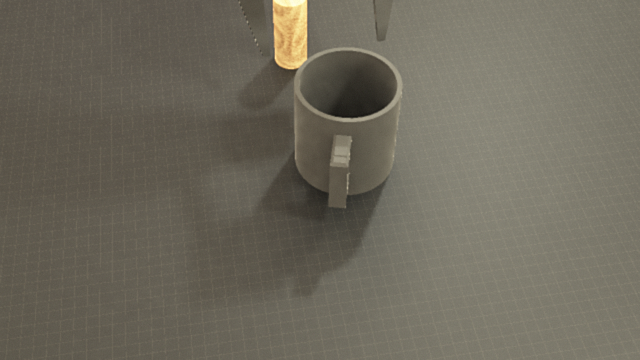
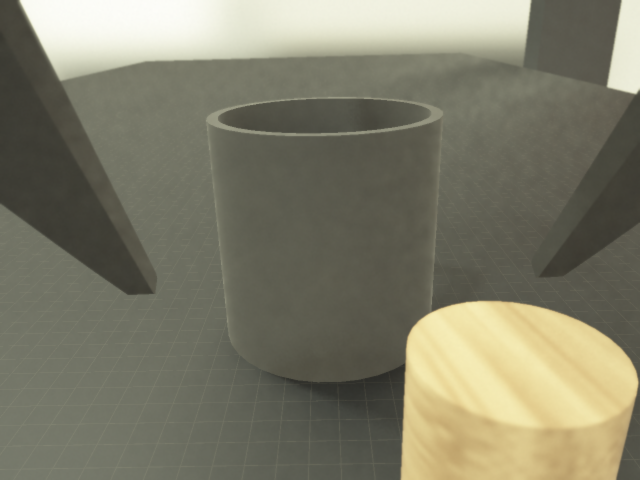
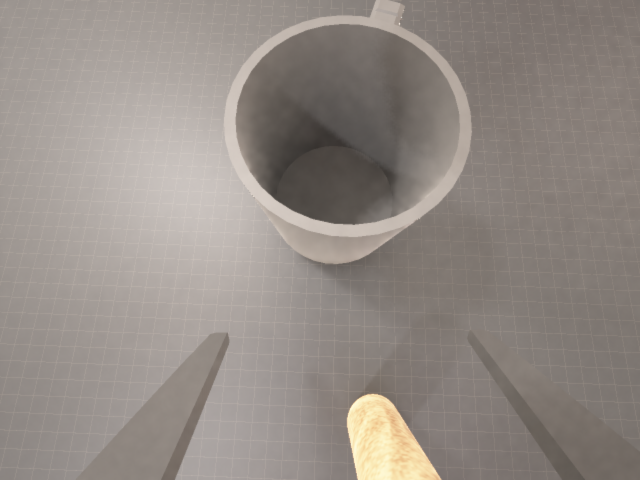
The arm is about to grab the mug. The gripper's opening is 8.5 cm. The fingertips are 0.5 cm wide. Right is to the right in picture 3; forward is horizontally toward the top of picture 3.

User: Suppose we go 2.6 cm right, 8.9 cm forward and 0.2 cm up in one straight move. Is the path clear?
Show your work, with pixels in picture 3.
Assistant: Path of the gripper's tip: (348, 335) to (407, 109)
Height above the table: 5.1 cm to 5.3 cm
After 4.5 cm, a finger hits the mug at (267, 213).
Answer: No.
